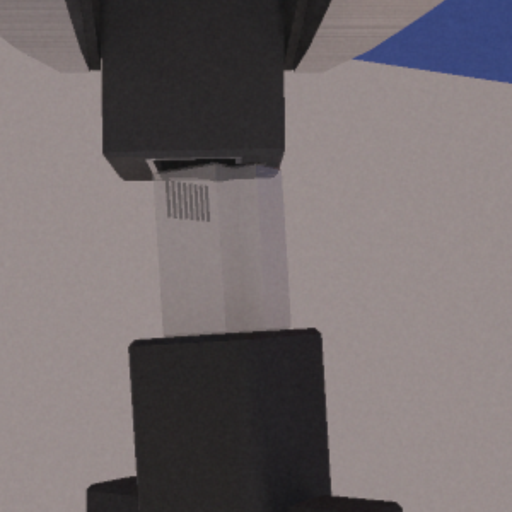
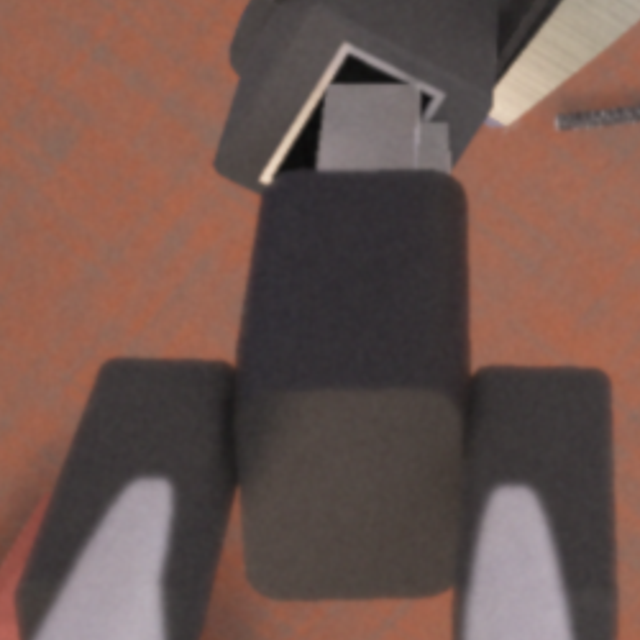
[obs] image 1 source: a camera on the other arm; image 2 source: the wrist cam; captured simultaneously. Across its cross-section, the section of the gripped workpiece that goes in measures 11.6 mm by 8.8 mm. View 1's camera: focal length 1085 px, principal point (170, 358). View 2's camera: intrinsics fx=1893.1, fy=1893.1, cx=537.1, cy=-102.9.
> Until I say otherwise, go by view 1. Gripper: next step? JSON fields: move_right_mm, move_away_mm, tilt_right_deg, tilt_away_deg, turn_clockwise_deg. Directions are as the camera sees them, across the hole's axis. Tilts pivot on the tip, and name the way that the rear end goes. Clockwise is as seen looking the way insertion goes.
{"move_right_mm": -1.9, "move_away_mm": 0.1, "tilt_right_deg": -3, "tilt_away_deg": 0, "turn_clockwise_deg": 30}
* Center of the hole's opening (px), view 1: (196, 168)
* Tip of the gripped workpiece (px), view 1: (216, 172)
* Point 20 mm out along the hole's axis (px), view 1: (198, 382)
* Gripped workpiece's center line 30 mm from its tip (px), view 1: (236, 492)
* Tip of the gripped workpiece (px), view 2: (374, 150)
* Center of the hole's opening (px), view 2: (351, 137)
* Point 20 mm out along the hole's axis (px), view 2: (322, 293)
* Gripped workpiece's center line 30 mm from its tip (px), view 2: (356, 416)
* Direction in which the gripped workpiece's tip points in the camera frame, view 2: [-0.04, -0.41, 0.91]
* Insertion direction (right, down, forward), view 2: [0.00, -0.39, 0.92]
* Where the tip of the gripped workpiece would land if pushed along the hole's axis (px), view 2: (375, 147)
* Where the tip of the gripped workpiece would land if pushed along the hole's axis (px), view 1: (216, 168)

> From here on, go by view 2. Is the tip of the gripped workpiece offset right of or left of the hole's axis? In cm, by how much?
Right, 0.18 cm

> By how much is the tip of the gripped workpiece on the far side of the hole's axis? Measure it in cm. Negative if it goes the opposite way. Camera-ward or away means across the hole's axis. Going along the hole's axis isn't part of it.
0.06
